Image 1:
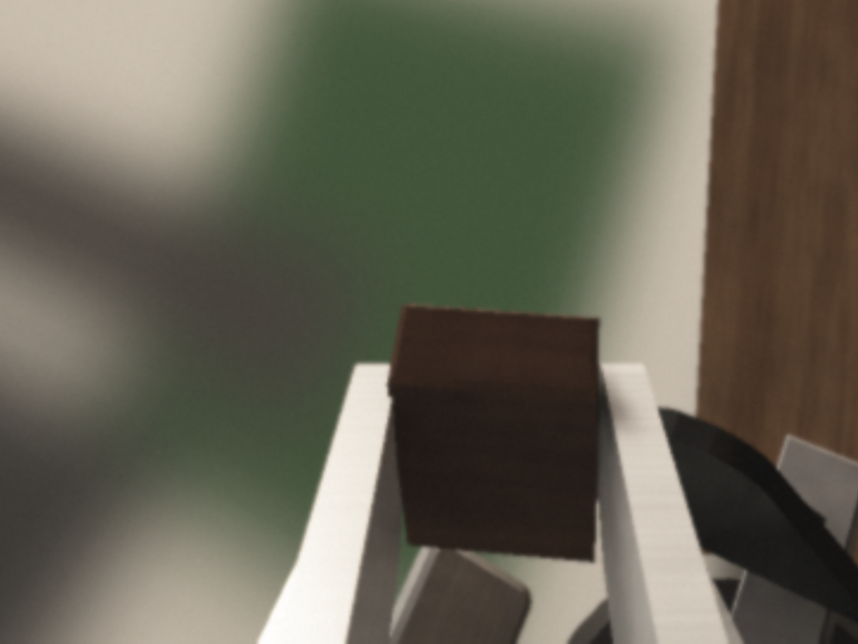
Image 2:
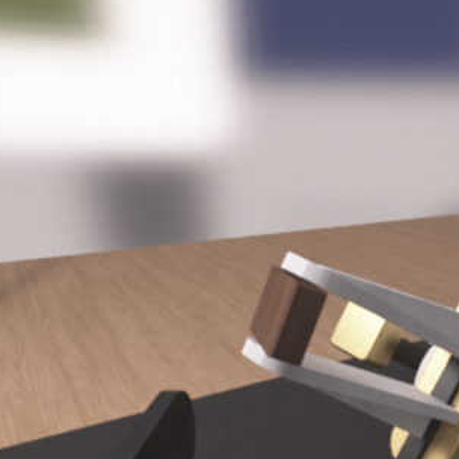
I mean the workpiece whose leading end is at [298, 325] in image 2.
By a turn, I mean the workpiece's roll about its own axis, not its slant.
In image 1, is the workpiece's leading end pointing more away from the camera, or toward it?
Away
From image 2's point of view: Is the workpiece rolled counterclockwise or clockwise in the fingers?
Counterclockwise
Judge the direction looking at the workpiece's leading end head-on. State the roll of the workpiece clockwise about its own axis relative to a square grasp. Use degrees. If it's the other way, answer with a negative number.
-5.9
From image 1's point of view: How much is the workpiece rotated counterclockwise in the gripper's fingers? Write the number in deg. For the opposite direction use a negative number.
-5.9
